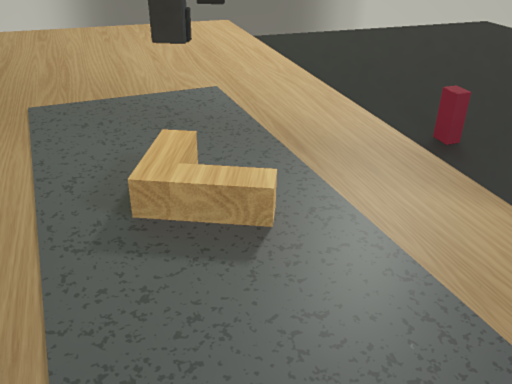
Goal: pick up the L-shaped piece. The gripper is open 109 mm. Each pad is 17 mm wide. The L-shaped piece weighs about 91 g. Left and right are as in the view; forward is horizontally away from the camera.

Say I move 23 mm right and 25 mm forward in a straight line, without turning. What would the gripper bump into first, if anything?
Nothing
